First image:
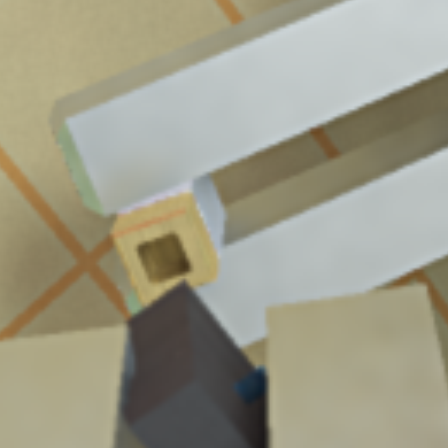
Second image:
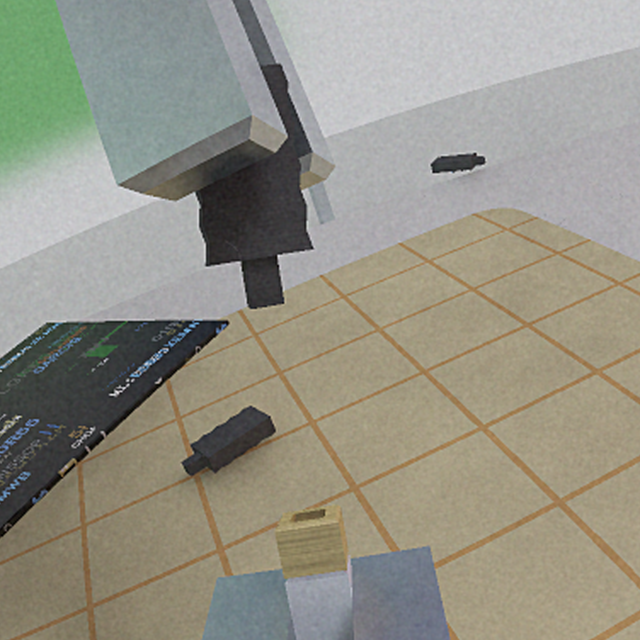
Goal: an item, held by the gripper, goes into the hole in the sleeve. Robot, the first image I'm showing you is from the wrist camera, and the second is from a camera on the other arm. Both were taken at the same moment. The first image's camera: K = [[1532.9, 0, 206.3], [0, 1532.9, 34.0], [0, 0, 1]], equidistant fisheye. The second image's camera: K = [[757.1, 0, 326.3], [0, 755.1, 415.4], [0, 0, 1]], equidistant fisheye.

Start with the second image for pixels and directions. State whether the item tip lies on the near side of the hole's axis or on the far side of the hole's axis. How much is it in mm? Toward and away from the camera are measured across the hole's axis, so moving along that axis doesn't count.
near side, 5.4 mm
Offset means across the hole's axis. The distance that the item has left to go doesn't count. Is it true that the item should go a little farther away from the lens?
Yes
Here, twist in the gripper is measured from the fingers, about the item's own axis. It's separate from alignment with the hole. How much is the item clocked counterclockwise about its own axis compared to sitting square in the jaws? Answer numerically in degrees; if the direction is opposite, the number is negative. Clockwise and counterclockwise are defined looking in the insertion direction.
+28
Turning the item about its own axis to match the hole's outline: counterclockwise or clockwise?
clockwise
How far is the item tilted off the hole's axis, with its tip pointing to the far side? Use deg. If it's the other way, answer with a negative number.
+6
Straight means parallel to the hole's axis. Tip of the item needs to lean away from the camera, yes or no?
No
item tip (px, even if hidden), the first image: x=199, y=338
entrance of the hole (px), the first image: x=163, y=258
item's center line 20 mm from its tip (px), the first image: x=210, y=424
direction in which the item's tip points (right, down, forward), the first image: [-0.04, -0.10, 0.99]
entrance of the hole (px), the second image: x=308, y=515
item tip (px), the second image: x=266, y=305
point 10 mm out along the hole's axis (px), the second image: x=294, y=440
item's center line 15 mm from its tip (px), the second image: x=246, y=180
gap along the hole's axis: 27.1 mm
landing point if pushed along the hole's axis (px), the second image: x=306, y=526
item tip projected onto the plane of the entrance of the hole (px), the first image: x=214, y=238
